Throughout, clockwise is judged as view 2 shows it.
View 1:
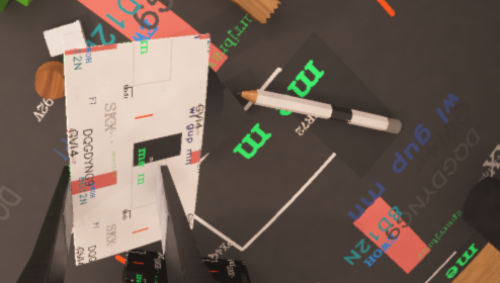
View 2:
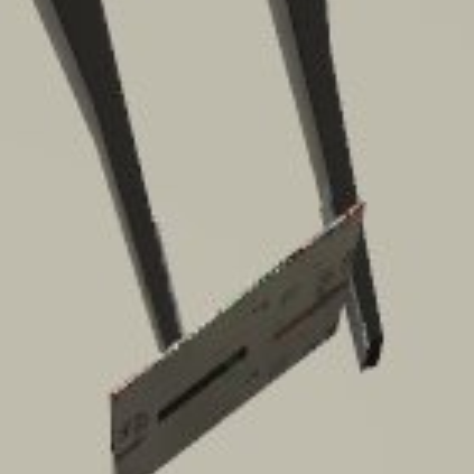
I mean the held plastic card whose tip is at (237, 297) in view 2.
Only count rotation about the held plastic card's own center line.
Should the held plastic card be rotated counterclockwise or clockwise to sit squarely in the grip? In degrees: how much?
Clockwise, 25 degrees
